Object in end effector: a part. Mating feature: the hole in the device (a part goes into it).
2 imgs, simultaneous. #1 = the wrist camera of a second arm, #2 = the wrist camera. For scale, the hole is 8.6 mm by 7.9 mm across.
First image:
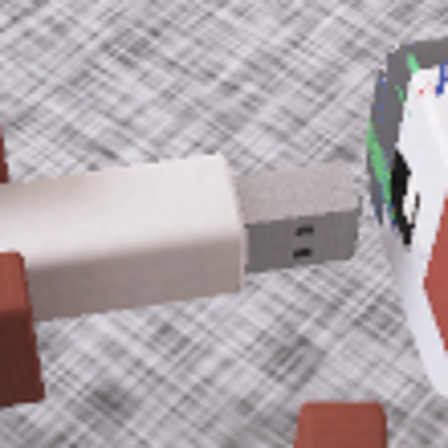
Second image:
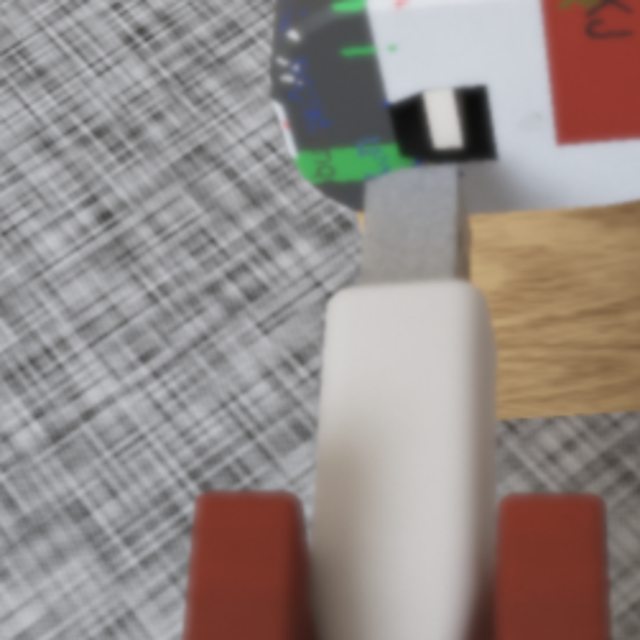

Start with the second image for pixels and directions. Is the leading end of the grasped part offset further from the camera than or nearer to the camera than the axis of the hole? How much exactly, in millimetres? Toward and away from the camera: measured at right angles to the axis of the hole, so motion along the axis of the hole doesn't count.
3.5 mm further

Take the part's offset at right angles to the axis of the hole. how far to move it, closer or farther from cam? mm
closer, 3.5 mm

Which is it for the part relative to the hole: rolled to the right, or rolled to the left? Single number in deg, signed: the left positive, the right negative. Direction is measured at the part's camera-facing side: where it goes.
1.1

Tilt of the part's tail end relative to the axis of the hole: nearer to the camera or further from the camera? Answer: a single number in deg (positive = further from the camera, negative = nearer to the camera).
0.0

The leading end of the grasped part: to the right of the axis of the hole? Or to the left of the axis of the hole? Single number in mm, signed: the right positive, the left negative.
-1.8

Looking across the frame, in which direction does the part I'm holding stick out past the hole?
To the left.

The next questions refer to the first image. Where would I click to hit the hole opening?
(403,196)

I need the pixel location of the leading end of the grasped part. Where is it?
(350,206)

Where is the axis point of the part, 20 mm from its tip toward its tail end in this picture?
(155,234)

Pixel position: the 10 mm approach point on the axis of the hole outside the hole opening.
(304,211)

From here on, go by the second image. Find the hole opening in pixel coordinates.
(443,127)

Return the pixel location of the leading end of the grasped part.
(418,199)

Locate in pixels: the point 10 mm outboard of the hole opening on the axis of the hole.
(441,227)

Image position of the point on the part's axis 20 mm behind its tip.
(410,412)

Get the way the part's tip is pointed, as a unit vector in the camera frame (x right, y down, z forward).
[0.02, -0.87, 0.50]

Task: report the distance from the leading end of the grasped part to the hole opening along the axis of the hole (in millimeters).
4.4

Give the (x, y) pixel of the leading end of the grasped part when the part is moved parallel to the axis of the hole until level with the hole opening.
(419,157)

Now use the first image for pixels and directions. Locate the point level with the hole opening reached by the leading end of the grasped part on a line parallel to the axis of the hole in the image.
(392,199)

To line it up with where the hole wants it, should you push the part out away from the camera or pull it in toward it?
Pull in
